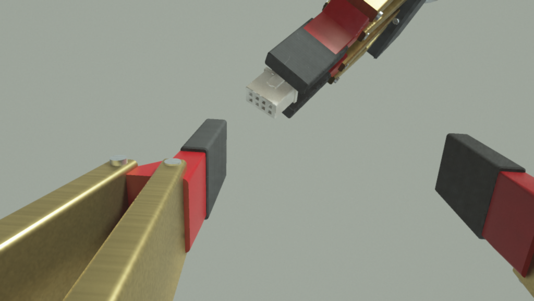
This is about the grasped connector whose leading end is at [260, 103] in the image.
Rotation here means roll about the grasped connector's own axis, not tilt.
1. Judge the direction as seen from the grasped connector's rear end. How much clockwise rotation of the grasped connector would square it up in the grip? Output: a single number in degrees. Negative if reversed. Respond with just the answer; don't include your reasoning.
-14.0
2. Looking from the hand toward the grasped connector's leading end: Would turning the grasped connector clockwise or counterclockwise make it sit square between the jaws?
counterclockwise
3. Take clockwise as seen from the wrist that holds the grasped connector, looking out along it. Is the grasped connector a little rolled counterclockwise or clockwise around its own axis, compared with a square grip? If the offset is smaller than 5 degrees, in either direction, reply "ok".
clockwise
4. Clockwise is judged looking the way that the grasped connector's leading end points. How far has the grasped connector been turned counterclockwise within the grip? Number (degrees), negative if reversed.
-14.0
